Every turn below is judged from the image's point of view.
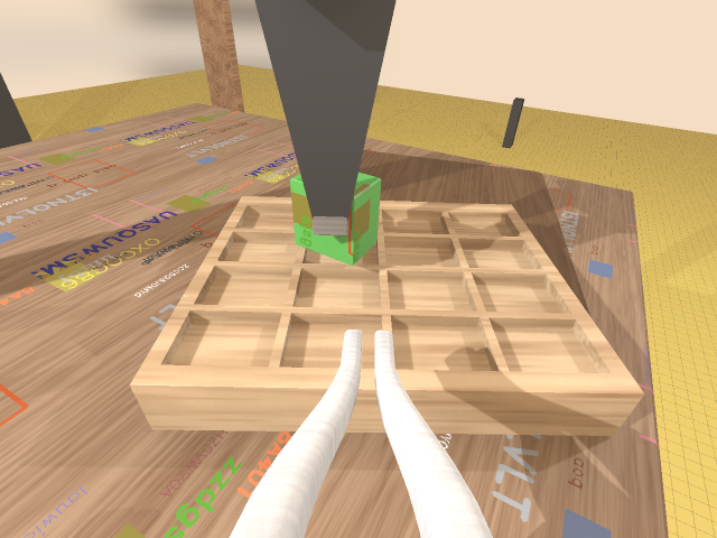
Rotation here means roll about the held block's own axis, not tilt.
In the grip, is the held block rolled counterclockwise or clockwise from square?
clockwise
